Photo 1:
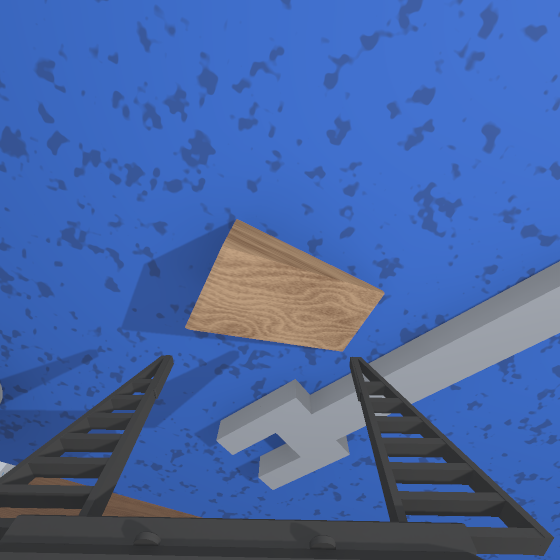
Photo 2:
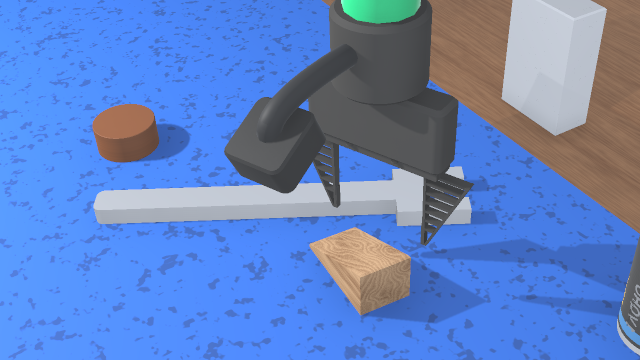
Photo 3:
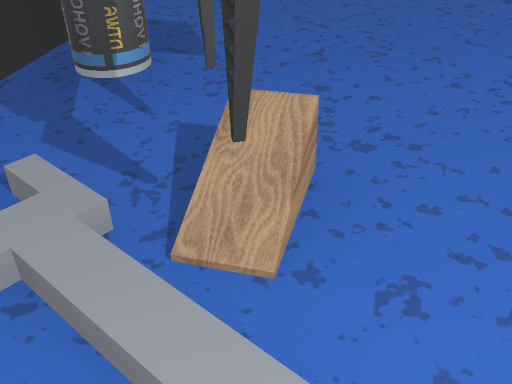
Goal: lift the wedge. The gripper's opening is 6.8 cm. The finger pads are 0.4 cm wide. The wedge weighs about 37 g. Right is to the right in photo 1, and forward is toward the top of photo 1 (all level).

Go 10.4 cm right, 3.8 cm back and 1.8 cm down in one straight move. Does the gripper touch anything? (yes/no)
no
